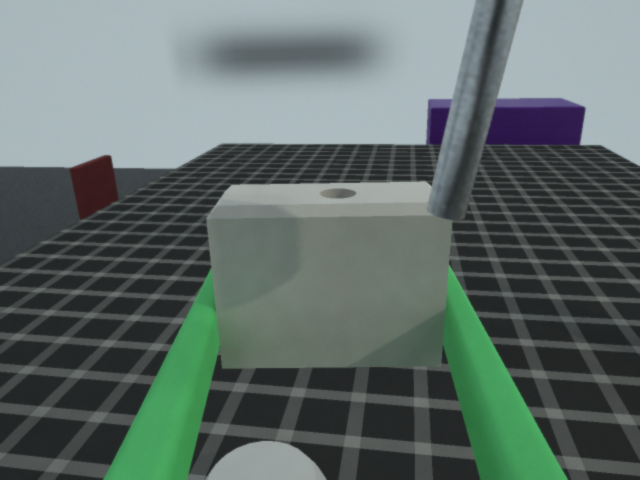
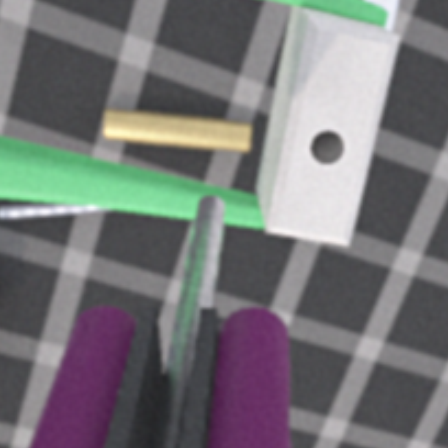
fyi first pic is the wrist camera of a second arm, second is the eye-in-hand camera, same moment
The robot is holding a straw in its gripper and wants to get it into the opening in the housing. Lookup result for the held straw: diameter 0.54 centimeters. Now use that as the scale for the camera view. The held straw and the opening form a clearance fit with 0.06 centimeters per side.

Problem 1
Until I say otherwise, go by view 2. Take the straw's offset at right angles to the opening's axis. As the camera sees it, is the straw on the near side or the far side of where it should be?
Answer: the far side
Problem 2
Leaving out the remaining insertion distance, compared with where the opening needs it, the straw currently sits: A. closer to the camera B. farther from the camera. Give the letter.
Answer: B
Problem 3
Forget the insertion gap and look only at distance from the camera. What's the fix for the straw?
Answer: Move it toward the camera.
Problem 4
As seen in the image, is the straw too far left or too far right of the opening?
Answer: Too far left
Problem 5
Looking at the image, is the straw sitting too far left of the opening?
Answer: Yes
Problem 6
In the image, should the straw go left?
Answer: No
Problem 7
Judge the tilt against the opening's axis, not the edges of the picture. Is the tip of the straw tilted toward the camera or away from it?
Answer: toward
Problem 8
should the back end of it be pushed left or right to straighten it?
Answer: right
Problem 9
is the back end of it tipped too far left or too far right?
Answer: left
